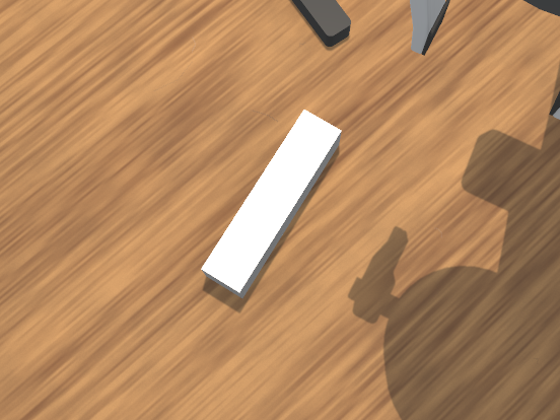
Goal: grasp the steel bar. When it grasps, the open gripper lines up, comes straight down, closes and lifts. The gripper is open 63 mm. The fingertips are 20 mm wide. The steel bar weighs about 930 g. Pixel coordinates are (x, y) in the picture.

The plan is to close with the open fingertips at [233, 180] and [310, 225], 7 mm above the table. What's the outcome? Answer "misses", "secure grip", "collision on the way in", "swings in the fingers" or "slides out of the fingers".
secure grip
